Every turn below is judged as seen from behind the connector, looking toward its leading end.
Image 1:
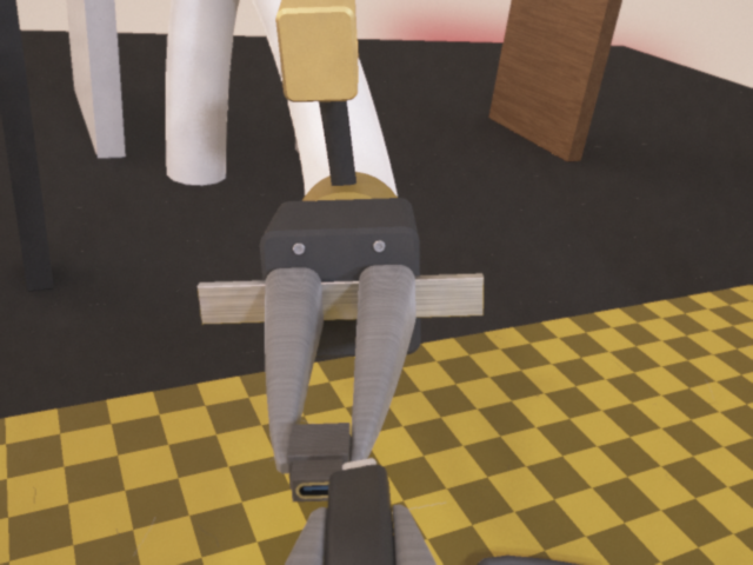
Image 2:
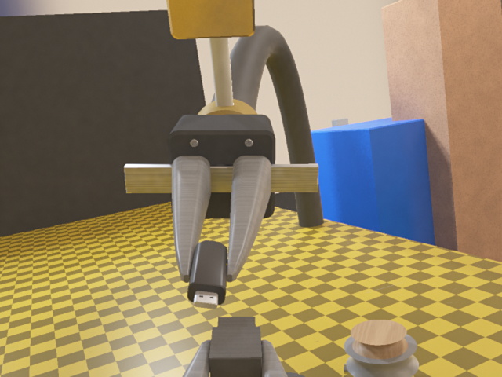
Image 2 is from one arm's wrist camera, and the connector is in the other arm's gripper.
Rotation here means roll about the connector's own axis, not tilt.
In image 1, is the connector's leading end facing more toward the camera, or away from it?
away
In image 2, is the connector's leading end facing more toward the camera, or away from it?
toward
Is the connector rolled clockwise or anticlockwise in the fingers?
anticlockwise
